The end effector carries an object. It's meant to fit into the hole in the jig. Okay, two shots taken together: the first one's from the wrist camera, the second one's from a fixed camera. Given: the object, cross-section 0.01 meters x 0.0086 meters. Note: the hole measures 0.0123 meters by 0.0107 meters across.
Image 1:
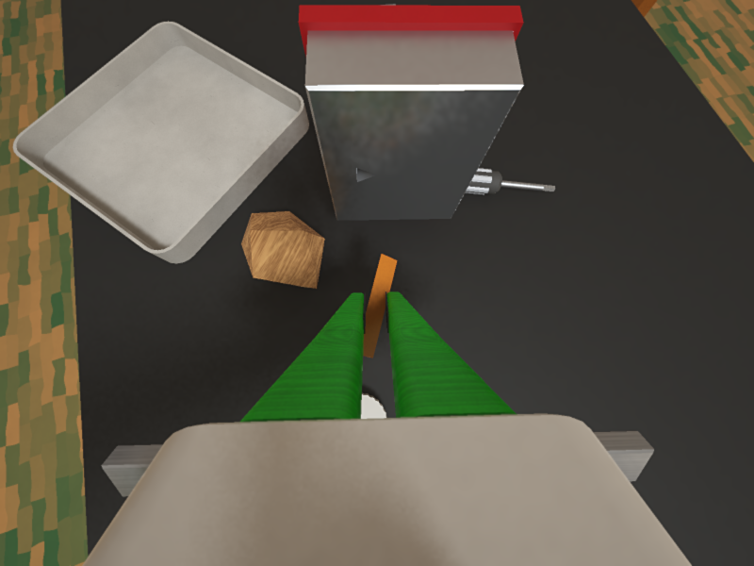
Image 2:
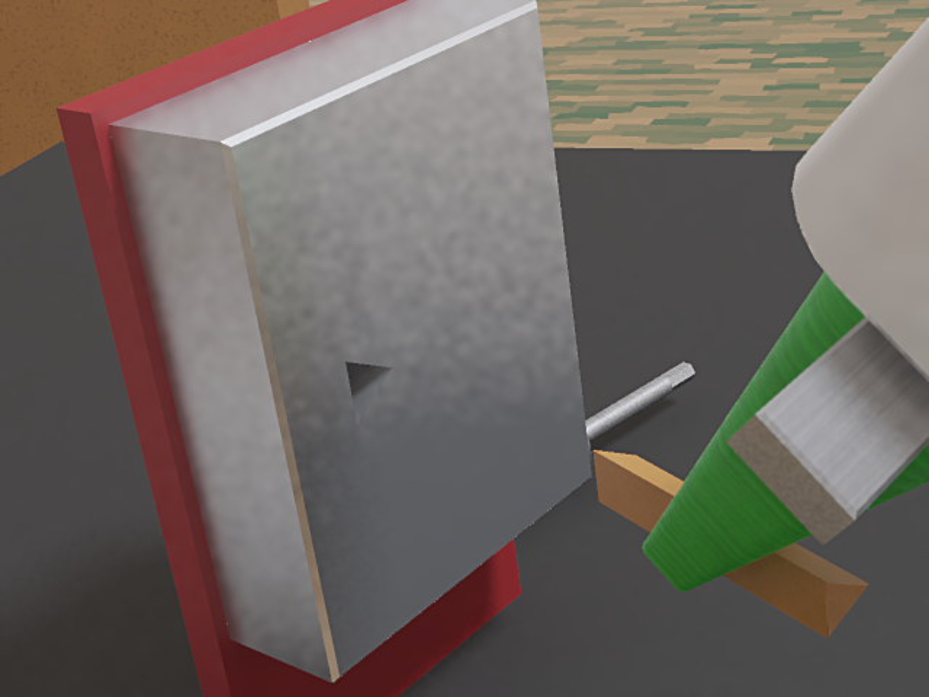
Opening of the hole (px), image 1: (363, 175)
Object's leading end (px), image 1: (386, 257)
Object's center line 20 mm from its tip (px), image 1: (377, 293)
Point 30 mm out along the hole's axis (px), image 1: (364, 227)
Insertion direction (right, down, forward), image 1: [-0.03, -0.96, 0.27]
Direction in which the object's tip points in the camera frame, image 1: [0.24, -0.94, 0.24]
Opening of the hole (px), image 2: (365, 384)
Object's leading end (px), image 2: (608, 468)
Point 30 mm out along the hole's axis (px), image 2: (499, 420)
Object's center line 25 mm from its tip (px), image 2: (712, 527)
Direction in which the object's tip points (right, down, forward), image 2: [-0.57, -0.31, 0.76]
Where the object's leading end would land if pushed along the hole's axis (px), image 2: (417, 415)
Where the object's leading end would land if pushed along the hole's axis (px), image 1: (383, 187)
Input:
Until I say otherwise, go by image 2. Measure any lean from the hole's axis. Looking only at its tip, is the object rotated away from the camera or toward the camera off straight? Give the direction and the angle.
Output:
Away from the camera, 11.9°
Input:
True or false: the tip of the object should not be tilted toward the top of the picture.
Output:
True
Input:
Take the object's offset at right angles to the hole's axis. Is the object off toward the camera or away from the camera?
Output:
away from the camera
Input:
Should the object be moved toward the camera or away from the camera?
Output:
toward the camera
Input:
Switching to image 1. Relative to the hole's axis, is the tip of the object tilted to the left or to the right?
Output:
Right
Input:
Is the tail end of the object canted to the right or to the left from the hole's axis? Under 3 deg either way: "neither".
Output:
Left
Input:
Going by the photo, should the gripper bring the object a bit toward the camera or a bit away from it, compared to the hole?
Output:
A bit toward the camera, 12.1 mm.
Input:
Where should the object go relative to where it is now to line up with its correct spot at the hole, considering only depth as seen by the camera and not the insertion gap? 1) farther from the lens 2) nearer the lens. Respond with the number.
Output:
2
